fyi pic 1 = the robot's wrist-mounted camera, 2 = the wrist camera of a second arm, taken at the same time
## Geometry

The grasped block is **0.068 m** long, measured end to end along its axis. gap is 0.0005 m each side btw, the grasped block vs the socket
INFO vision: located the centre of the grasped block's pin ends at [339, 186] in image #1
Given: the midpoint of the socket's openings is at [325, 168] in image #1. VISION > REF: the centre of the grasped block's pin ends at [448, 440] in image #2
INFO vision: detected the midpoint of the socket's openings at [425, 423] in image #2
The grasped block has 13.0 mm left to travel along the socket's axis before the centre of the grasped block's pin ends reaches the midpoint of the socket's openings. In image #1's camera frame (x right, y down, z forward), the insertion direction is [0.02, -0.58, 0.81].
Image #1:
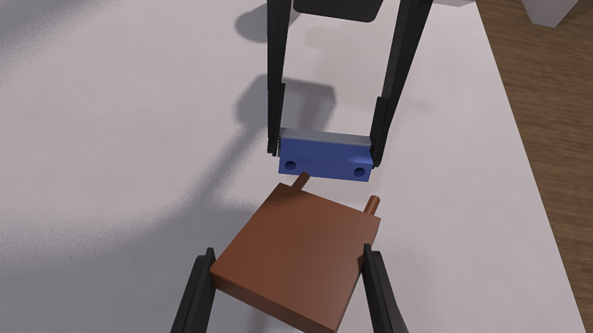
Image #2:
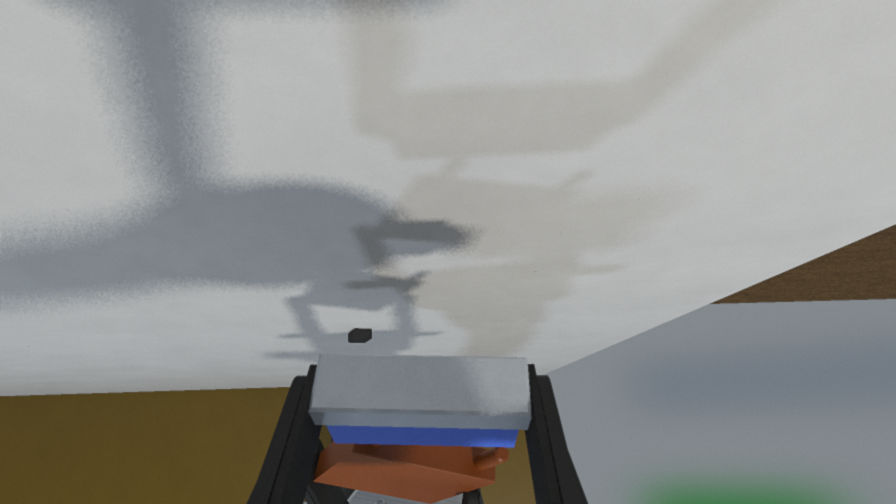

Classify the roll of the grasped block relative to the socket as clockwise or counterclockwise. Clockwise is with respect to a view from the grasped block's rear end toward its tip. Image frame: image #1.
Counterclockwise
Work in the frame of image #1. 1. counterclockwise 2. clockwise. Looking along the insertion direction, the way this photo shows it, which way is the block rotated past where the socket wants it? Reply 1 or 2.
1
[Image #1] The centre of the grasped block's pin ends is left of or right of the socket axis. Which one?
Right
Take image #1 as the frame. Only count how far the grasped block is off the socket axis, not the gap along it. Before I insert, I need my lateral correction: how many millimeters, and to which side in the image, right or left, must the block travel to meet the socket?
6.0 mm, left
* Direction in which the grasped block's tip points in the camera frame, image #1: [0.44, -0.55, 0.71]
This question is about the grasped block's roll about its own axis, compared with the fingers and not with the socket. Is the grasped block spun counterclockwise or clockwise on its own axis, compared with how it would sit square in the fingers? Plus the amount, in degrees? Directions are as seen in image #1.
4° clockwise
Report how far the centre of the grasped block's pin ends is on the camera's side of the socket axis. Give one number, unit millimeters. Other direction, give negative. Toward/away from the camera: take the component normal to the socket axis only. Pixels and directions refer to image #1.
-1.6
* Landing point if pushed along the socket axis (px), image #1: [337, 170]
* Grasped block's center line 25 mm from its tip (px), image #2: [416, 457]
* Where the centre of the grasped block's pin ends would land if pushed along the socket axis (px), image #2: [448, 423]
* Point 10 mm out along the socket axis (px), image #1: [326, 181]
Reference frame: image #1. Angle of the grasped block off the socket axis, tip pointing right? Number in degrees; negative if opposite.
25
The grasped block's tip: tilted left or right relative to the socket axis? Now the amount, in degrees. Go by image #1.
25° right
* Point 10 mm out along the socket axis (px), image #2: [426, 436]
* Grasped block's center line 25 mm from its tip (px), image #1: [318, 221]
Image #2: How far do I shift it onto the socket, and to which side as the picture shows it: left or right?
6.2 mm to the left
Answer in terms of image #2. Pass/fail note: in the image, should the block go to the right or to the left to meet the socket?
To the left
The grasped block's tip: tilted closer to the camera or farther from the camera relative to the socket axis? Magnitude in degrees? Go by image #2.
8° closer
